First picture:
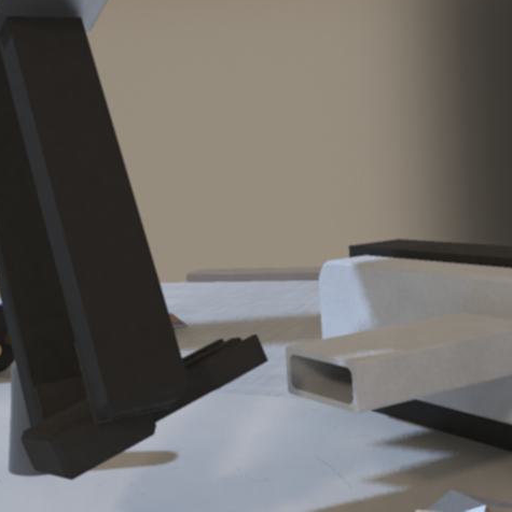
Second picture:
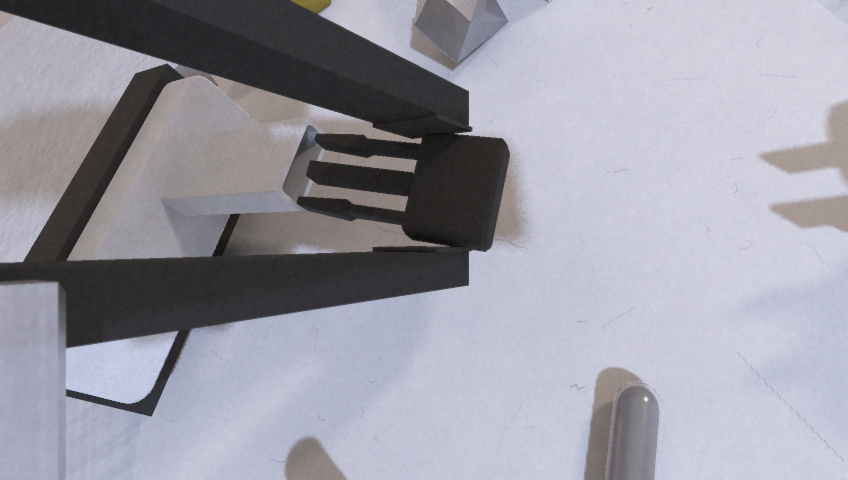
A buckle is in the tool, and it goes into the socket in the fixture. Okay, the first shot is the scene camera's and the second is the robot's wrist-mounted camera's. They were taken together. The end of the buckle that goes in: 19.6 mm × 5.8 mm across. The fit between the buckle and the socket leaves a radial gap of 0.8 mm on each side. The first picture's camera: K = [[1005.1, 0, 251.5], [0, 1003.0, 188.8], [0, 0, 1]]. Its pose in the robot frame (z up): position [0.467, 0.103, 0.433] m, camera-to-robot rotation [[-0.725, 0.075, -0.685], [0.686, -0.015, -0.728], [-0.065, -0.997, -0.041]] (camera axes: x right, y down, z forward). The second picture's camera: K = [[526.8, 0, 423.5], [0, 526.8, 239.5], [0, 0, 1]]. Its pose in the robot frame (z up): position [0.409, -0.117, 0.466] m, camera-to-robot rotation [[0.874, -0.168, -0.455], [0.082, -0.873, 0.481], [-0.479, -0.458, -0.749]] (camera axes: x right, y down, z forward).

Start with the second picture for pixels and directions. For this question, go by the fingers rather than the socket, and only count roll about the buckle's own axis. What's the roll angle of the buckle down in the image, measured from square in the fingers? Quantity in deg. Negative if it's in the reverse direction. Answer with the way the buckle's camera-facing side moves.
-14.5
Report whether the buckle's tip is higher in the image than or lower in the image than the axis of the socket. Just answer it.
Lower
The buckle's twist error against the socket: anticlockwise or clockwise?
The twist error is anticlockwise.
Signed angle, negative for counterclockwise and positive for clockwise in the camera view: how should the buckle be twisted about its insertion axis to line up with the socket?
11.7°
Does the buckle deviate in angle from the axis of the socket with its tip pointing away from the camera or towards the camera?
Towards
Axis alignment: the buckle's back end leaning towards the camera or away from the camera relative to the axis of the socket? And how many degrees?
12.2° away
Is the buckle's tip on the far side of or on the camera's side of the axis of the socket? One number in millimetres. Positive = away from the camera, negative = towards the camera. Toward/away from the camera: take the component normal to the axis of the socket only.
-10.5
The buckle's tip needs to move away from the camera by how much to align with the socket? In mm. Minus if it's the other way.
10.5
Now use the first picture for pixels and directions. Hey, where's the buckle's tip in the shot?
[242, 349]
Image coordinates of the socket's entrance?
[320, 378]
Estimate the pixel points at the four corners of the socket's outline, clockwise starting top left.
[289, 353], [351, 368], [353, 405], [291, 387]
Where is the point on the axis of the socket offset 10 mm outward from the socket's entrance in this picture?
[279, 387]
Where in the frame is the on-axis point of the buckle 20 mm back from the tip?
[158, 394]
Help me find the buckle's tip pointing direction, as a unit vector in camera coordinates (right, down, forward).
[0.80, -0.35, 0.48]
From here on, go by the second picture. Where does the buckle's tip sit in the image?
[312, 172]
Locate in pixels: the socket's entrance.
[304, 163]
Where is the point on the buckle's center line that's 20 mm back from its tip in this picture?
[389, 182]
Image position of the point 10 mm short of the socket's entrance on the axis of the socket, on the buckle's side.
[332, 160]
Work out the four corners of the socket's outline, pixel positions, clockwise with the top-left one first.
[308, 122], [325, 138], [299, 204], [280, 190]
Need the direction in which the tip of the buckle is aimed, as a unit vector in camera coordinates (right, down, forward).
[-0.94, -0.15, 0.31]
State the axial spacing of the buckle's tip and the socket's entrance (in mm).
12.6
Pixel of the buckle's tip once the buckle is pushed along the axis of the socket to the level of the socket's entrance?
[275, 175]
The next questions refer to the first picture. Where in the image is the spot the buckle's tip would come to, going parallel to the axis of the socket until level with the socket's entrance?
[294, 339]
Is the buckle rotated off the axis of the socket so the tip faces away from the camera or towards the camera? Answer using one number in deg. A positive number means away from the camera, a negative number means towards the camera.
-5.7
